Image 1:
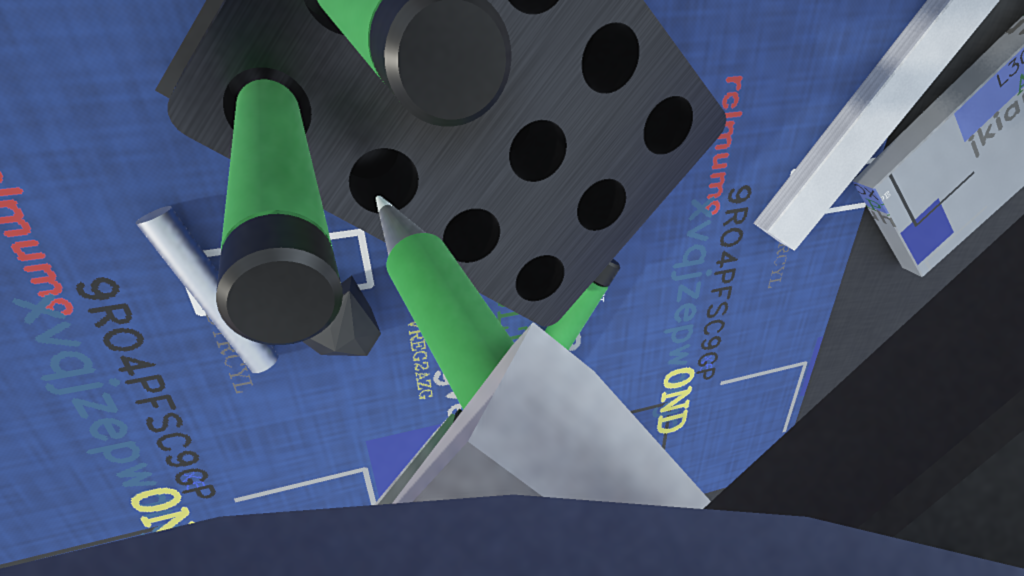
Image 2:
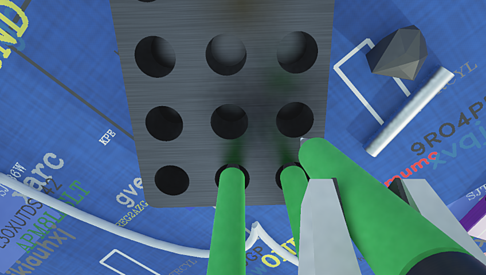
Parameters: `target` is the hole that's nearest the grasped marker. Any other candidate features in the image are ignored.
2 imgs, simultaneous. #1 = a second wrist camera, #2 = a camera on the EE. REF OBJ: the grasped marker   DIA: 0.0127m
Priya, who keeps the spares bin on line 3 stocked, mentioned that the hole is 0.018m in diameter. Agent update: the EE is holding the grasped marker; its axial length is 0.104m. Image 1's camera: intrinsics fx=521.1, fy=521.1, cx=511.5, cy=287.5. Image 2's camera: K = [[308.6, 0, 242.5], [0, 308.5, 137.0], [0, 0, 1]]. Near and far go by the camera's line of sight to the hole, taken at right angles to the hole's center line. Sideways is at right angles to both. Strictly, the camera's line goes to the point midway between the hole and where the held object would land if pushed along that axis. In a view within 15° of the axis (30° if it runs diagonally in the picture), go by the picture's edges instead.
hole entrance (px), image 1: (384, 182)
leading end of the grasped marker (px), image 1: (378, 198)
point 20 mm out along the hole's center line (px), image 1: (401, 214)
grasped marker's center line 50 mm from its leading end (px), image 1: (468, 341)
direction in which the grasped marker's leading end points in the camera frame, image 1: [-0.47, -0.61, 0.64]
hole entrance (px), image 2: (294, 120)
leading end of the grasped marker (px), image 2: (301, 139)
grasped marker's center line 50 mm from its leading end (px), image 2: (338, 179)
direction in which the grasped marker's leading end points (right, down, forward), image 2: [-0.02, -0.22, 0.98]
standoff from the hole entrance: 13.6 mm
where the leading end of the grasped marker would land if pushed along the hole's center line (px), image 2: (296, 128)
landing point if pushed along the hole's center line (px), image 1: (369, 177)

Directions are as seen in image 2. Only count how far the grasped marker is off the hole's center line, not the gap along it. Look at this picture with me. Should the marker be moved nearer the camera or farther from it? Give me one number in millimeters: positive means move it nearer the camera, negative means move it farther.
+4.1 mm

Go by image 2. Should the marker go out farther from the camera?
No

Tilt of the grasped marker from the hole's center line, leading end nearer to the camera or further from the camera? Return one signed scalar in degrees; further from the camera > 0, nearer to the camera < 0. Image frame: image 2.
9

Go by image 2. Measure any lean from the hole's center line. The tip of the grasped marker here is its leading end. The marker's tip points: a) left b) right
a

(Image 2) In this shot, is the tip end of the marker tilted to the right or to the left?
It's tilted to the left.

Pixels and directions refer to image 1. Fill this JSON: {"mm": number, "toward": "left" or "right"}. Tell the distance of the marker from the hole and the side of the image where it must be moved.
{"mm": 3.0, "toward": "right"}

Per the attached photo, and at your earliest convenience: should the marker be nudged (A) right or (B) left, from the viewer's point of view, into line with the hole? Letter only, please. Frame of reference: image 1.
A
